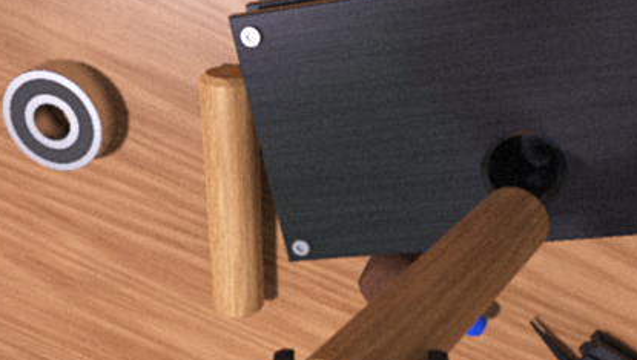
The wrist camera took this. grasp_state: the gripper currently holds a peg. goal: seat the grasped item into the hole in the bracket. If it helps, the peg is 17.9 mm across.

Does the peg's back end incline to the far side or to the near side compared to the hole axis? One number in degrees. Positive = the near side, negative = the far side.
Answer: 3

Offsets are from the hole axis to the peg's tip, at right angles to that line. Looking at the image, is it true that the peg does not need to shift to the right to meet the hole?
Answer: No

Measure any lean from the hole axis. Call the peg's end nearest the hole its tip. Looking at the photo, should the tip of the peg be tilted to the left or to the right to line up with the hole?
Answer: To the left.

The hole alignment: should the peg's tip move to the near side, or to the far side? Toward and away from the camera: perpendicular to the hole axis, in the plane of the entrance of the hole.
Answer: near side
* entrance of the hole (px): (523, 171)
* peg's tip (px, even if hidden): (516, 218)
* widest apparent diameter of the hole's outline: 73 px
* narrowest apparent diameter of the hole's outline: 66 px
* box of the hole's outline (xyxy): [486, 136, 559, 203]
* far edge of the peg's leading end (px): (516, 244)
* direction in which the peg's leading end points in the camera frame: [0.51, -0.45, 0.73]
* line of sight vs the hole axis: 22 deg
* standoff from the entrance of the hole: 28 mm
